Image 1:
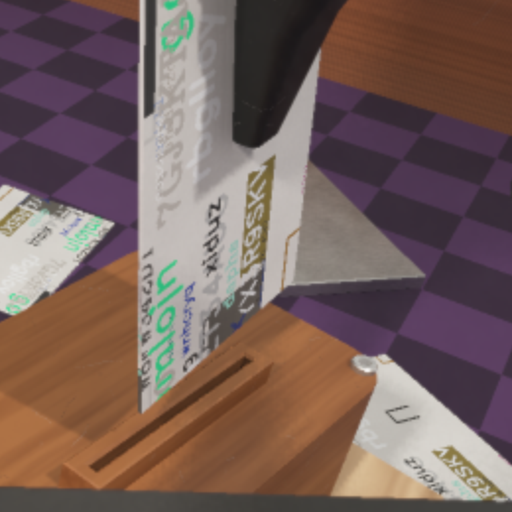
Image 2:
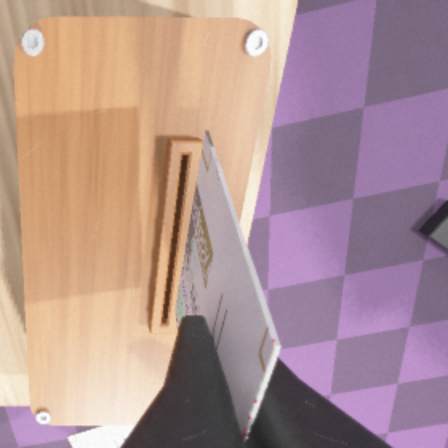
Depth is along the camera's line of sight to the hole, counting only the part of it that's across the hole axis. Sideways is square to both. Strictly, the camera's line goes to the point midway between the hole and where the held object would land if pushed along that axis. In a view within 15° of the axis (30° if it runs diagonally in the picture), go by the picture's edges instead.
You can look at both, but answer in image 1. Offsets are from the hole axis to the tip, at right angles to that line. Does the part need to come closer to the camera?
Yes.
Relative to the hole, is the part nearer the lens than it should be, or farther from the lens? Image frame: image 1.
Farther
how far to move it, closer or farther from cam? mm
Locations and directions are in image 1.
closer, 8 mm
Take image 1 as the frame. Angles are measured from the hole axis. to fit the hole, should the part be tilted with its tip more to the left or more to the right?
left
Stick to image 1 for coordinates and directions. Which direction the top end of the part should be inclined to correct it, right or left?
It should be inclined to the right.
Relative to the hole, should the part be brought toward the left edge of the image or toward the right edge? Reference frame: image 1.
It should be brought toward the left edge.
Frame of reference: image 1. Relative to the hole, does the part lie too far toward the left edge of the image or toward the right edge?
It lies too far toward the right edge.
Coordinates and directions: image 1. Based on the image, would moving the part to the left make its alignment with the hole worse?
No
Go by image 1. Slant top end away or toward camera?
away
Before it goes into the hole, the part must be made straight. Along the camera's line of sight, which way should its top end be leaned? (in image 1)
Away from the camera
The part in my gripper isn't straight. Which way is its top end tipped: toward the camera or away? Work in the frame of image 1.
Toward the camera.
